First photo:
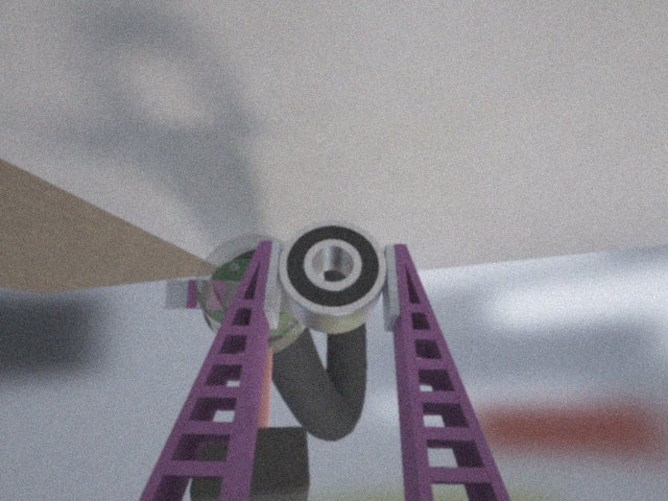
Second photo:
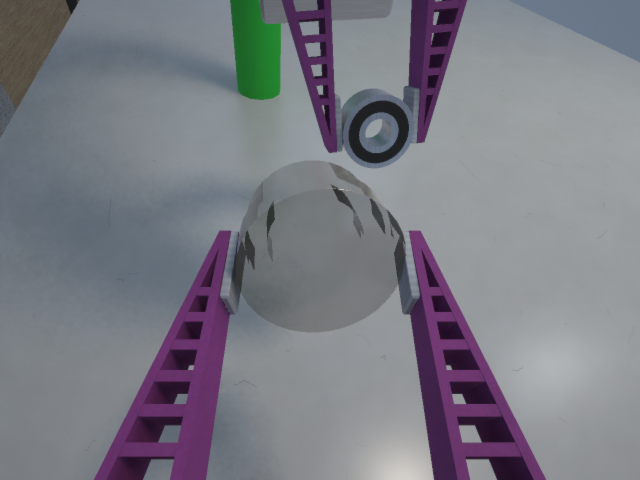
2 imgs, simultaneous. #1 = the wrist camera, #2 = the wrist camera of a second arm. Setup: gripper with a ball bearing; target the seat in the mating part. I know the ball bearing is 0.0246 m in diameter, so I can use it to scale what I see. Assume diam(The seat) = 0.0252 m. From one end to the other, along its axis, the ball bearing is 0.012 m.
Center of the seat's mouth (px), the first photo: [250, 277]
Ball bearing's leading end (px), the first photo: [331, 286]
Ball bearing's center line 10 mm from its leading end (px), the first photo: [332, 267]
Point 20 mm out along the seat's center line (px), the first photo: [238, 243]
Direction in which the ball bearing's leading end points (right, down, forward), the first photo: [-0.02, 0.52, 0.85]
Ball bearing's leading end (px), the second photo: [378, 133]
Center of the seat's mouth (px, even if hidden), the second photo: [310, 221]
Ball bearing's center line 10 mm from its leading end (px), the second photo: [371, 125]
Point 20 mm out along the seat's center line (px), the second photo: [303, 195]
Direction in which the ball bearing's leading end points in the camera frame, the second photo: [0.14, 0.53, -0.84]
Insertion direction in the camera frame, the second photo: [0.14, 0.50, -0.86]
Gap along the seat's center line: 2.61 cm
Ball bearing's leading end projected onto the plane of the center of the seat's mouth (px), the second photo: [406, 155]
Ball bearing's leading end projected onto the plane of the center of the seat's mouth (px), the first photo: [330, 325]
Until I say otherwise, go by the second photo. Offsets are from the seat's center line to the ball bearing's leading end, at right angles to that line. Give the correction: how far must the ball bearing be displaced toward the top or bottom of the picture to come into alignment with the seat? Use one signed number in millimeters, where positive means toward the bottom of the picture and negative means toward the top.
+18.2 mm
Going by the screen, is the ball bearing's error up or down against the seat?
The error is up on the screen.
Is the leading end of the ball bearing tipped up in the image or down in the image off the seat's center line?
Down
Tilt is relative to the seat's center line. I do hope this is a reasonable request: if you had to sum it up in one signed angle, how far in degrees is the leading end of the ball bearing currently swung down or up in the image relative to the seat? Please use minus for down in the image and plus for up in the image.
-2°
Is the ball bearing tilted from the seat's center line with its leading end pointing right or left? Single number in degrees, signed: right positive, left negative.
0
